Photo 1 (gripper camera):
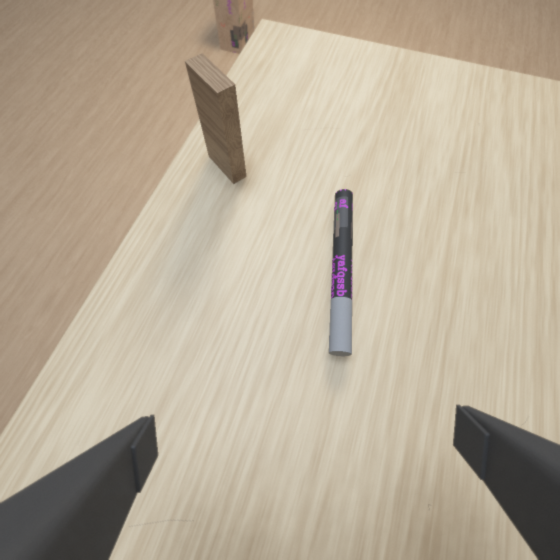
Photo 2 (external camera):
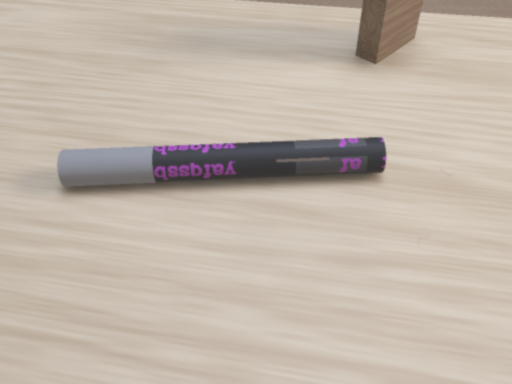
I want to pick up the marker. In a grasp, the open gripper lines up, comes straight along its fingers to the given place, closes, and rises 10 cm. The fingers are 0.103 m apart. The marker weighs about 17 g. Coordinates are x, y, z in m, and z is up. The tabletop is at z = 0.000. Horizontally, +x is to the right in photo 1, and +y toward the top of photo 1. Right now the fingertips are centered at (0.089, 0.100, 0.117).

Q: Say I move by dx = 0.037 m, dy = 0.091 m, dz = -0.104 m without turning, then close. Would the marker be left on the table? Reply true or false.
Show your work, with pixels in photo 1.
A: Open fingertips: (272, 298) and (409, 294)
Their height above the table: 0.013 m
Way in: clear.
The fingers overlap it by 0.010 m from their tips.
Width at the pads: 0.015 m
Once gripped, the pads press on it about 10° from head-on.
Weight: about 17 g
Center of mass: (342, 266)
The pads can hold that.
Answer: false

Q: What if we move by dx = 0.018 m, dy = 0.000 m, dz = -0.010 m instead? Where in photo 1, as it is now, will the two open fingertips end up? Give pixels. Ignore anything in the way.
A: (215, 434) and (488, 425)

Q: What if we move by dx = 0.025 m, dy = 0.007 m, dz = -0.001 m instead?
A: (231, 413) and (518, 403)
